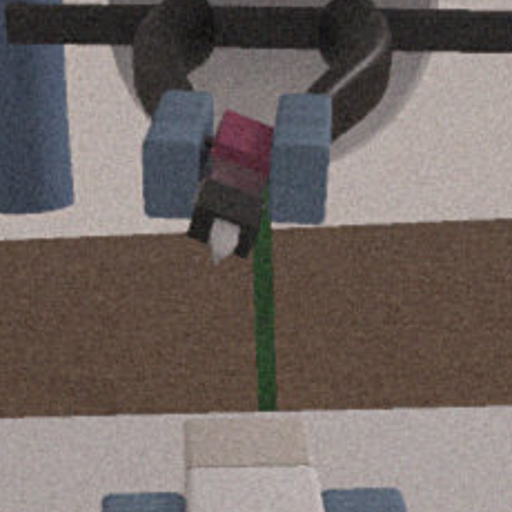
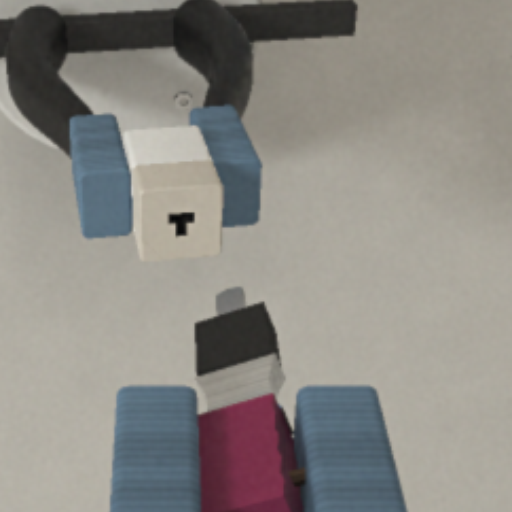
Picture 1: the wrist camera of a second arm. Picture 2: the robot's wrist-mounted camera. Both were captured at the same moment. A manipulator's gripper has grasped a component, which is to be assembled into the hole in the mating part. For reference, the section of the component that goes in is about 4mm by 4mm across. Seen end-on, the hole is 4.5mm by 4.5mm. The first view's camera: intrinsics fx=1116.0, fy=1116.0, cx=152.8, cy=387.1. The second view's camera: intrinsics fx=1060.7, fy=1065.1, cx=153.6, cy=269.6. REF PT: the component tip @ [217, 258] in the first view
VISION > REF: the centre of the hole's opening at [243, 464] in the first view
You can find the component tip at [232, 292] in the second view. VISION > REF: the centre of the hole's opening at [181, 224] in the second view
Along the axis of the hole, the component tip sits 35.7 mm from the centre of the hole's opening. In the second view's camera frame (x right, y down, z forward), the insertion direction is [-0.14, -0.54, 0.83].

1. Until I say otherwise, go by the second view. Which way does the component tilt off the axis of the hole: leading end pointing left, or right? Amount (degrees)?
8° right

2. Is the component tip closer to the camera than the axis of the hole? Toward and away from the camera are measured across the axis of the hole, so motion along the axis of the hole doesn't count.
Yes

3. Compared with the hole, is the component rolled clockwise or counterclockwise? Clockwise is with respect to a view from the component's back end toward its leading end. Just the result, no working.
Counterclockwise

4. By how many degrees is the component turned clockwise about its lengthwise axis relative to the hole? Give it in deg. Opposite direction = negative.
-21
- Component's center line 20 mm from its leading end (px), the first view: [229, 200]
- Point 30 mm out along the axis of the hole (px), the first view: [229, 336]
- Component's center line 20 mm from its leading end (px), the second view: [240, 382]
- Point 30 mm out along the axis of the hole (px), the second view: [212, 324]
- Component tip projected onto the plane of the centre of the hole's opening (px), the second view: [190, 175]
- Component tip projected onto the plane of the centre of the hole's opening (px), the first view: [232, 400]
